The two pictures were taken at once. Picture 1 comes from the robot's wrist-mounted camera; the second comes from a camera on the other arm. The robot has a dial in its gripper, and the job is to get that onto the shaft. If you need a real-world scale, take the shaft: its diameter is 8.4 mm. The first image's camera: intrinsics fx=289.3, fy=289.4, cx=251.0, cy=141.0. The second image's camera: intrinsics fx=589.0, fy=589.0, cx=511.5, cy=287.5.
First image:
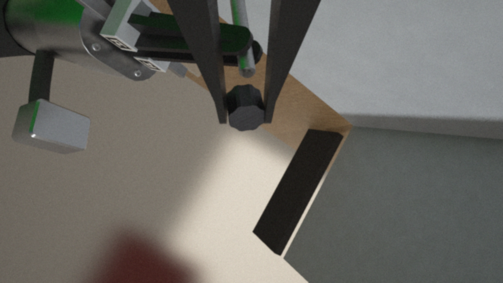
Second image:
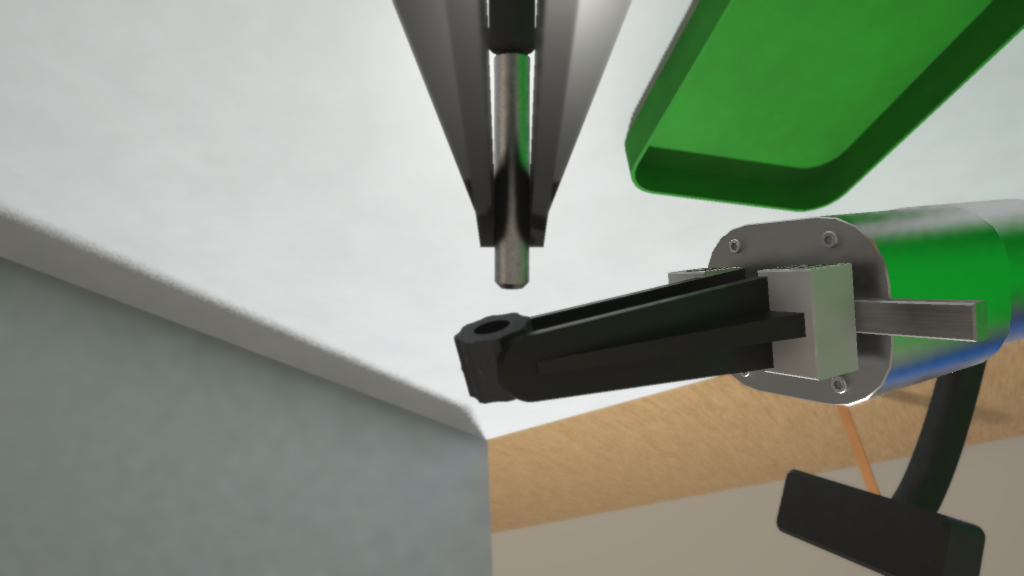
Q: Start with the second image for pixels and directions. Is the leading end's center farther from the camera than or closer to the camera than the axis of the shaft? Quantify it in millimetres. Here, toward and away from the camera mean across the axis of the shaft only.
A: Closer, 6.0 mm
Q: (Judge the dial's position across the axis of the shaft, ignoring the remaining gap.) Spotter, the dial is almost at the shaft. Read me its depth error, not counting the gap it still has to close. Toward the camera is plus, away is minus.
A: +6.0 mm
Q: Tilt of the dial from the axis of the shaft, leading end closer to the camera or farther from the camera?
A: Closer
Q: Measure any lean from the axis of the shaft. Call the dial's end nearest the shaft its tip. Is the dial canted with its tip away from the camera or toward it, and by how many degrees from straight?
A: Tip toward the camera, 8°
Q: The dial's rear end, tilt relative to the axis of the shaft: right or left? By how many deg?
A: Right, 13°
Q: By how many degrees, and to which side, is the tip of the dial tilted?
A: 13° to the left
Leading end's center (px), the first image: [243, 97]
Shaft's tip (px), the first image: [247, 74]
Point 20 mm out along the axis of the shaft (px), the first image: [252, 110]
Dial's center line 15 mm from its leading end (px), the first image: [247, 118]
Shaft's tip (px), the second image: [512, 288]
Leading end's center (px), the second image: [491, 326]
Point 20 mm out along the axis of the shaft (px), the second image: [512, 368]
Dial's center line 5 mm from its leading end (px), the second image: [496, 346]
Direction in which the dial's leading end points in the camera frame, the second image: [-0.23, -0.94, -0.26]
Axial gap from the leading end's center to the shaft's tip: 8.4 mm
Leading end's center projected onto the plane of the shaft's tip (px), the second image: [491, 291]
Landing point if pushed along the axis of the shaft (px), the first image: [241, 83]
